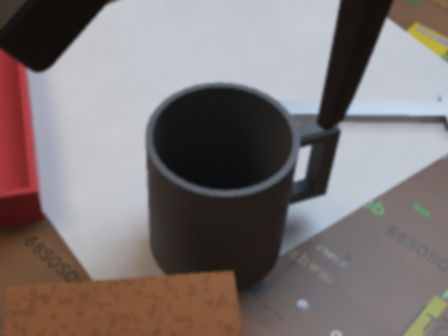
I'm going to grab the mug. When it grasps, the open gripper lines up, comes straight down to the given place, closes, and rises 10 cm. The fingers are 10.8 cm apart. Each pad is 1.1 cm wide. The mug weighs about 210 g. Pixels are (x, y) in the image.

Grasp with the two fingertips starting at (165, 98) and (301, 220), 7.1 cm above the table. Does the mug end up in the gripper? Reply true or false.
true
